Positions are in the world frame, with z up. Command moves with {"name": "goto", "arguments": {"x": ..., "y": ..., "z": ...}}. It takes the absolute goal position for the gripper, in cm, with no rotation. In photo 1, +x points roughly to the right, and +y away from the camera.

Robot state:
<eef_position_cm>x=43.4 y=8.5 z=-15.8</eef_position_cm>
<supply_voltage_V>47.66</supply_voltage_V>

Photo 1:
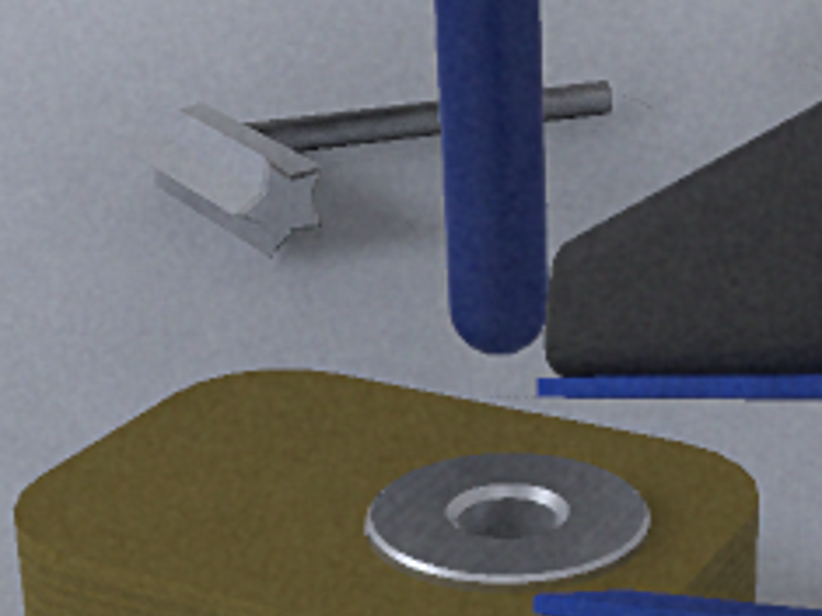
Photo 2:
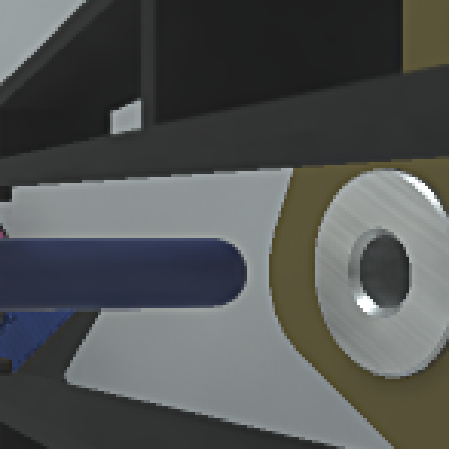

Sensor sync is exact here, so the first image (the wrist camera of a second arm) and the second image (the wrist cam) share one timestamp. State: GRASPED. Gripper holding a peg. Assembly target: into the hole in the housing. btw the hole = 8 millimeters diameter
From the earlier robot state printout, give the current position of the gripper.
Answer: x=43.4 y=8.5 z=-15.8
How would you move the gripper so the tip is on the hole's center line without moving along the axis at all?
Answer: {"name": "goto", "arguments": {"x": 43.4, "y": 8.8, "z": -15.8}}
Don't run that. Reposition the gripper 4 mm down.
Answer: {"name": "goto", "arguments": {"x": 43.4, "y": 8.5, "z": -16.2}}
